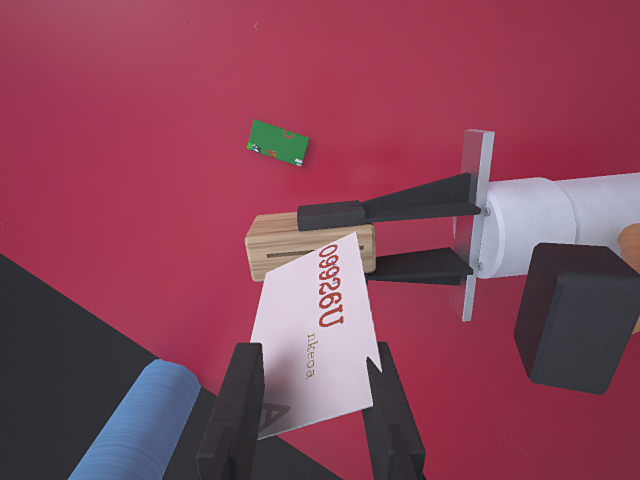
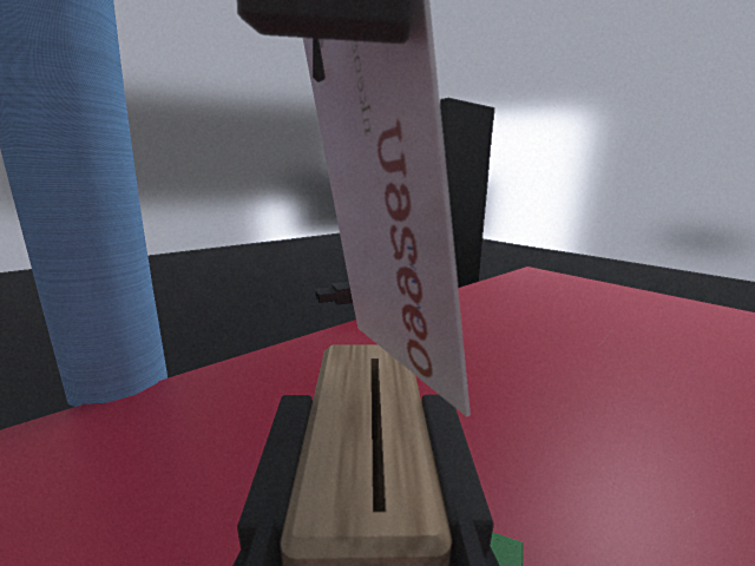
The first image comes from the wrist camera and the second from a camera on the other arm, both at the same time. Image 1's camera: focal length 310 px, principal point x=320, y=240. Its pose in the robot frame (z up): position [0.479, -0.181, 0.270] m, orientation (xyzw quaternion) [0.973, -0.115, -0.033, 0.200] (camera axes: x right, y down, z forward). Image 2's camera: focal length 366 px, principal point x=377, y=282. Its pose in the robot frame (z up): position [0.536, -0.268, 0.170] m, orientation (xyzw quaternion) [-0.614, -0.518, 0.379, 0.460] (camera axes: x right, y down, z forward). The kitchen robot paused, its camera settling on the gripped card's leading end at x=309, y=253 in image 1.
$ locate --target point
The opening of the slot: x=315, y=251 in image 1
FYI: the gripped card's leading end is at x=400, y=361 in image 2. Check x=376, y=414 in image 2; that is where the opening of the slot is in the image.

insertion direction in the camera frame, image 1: [-0.02, -0.39, 0.92]
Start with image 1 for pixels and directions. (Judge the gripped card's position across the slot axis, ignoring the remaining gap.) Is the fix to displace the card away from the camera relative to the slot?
Yes
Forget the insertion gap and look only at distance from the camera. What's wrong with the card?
Too close to the camera.
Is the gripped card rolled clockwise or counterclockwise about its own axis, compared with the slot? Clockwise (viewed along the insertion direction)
counterclockwise
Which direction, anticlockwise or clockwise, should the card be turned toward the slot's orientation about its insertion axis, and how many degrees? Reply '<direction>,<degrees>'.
clockwise,24
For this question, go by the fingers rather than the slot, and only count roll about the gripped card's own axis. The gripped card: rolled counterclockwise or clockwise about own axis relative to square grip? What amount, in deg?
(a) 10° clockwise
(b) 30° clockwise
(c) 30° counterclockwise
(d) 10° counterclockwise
c
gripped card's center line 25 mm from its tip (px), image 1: x=307, y=285
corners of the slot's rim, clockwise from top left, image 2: x=370, y=358, x=378, y=358, x=386, y=512, x=372, y=512
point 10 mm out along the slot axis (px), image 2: x=376, y=381
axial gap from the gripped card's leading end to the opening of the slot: 14.1 mm
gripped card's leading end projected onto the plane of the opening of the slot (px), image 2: x=398, y=407
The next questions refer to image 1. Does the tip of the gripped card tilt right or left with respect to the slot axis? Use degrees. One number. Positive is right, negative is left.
+1
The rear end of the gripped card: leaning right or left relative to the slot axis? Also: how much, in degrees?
1° left
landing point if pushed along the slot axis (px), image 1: x=309, y=242
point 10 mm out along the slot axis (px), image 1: x=315, y=259
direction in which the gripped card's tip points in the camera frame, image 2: [0.16, 0.94, 0.29]
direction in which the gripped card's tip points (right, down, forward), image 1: [0.00, -0.54, 0.84]
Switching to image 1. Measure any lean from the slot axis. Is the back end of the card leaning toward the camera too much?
No
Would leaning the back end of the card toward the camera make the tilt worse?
No
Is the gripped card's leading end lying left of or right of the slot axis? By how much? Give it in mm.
3.2 mm left
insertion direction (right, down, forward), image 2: [-0.01, 0.95, 0.32]
